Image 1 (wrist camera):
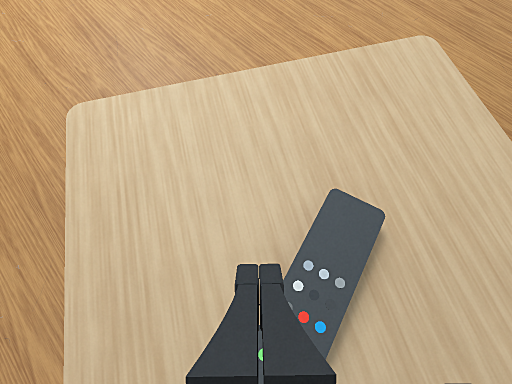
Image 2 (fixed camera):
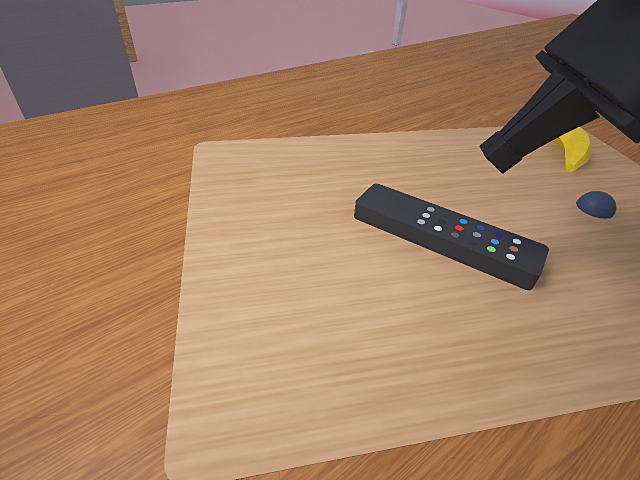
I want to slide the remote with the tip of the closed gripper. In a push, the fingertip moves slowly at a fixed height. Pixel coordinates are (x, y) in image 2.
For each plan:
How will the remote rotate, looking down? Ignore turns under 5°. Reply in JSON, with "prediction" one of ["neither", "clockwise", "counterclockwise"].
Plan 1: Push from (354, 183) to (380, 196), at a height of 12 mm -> {"prediction": "neither"}
